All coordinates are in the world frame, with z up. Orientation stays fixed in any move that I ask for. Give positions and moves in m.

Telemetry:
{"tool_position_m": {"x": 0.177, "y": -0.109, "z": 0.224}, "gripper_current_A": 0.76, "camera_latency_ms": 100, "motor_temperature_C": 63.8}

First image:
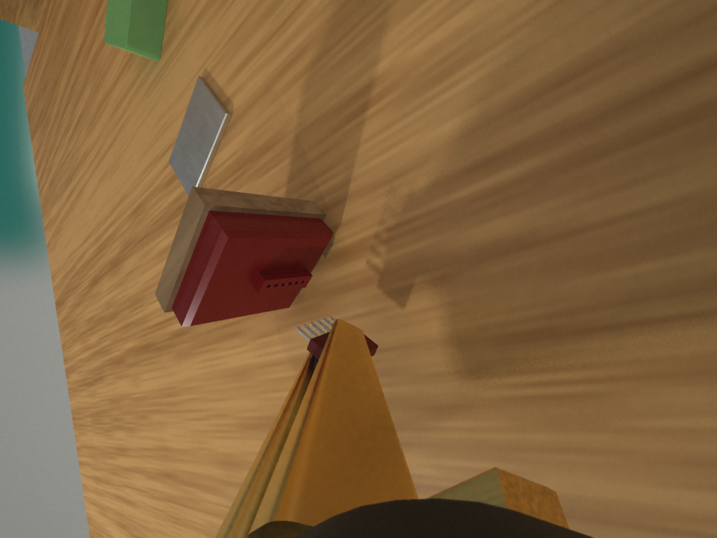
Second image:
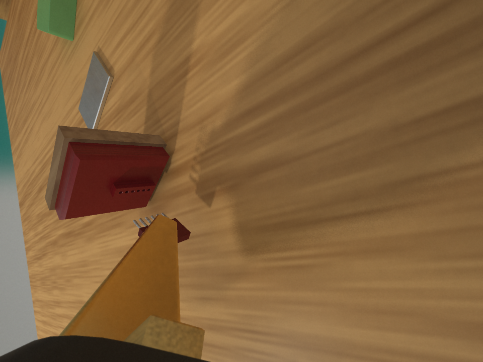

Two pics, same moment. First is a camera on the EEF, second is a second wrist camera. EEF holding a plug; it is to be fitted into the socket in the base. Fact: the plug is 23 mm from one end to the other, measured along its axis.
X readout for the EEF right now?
0.177

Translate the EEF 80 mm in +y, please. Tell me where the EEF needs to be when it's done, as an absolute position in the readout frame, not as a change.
{"x": 0.177, "y": -0.029, "z": 0.224}
